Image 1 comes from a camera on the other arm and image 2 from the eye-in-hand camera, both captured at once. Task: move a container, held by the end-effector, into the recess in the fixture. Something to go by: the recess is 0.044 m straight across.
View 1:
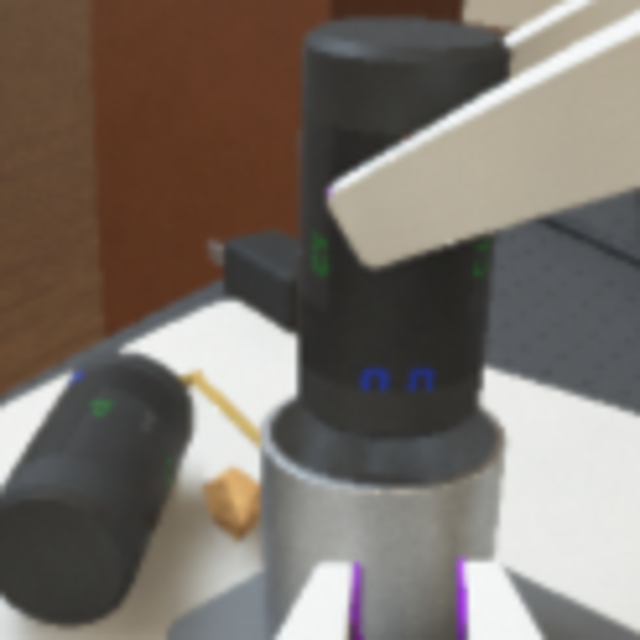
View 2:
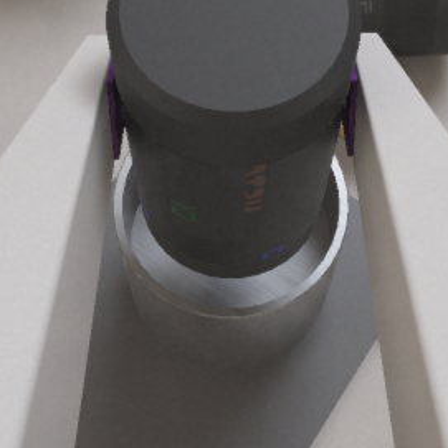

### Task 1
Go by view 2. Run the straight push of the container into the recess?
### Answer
Yes. It's lined up and straight, so slide it straight in.
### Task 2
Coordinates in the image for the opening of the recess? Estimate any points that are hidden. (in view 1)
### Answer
x=383, y=429
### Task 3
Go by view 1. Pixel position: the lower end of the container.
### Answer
x=388, y=401
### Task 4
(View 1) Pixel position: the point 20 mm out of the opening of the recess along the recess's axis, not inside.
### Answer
x=387, y=334
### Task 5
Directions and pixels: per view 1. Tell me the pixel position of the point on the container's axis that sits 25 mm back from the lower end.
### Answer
x=394, y=279
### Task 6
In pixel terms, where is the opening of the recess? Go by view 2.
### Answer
x=231, y=201
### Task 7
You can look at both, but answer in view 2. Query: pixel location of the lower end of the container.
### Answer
x=231, y=194
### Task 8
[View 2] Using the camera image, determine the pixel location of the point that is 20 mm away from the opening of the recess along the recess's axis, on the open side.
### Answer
x=232, y=163
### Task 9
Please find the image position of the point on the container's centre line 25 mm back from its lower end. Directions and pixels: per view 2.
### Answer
x=232, y=143
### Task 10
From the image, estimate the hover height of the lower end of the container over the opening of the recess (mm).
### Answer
6.1 mm
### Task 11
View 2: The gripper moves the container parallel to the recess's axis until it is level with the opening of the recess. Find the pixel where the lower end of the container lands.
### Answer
x=231, y=205
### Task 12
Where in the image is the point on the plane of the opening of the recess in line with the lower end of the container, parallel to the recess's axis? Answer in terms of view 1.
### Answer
x=387, y=430
